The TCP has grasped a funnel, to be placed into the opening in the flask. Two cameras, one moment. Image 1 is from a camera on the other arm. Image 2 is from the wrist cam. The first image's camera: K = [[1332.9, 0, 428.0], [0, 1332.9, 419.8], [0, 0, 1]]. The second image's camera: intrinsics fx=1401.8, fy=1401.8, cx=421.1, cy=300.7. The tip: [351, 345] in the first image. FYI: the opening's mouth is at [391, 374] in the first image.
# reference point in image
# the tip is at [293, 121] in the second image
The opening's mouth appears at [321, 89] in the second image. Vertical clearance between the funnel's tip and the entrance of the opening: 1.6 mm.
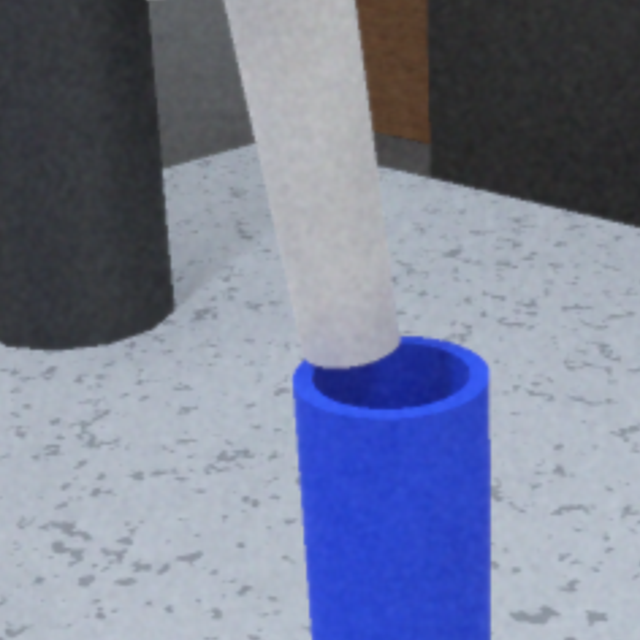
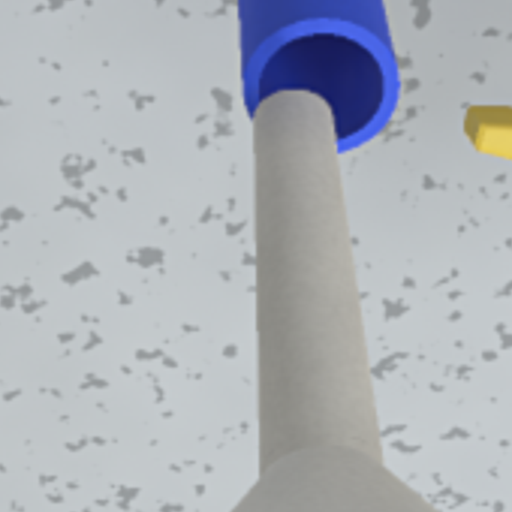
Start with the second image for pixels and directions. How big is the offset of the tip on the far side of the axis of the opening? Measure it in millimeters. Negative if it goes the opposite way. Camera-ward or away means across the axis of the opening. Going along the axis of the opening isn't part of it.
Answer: 2.5
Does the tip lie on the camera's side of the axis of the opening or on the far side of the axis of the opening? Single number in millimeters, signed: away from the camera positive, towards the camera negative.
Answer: 2.5
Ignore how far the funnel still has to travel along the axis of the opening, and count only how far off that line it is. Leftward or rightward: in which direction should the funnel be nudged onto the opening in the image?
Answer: Rightward
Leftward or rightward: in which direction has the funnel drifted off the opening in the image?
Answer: Leftward
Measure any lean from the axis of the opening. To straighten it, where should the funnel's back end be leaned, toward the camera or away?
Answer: It should be leaned toward the camera.
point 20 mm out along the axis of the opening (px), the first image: [382, 139]
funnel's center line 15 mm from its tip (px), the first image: [321, 176]
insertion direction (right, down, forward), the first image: [0.02, 0.89, 0.45]
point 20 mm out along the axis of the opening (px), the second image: [336, 199]
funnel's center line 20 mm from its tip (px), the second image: [303, 252]
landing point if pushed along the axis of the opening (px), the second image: [292, 113]
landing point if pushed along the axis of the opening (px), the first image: [352, 363]
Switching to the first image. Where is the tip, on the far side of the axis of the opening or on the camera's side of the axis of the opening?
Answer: far side
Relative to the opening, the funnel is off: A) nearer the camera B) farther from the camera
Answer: B
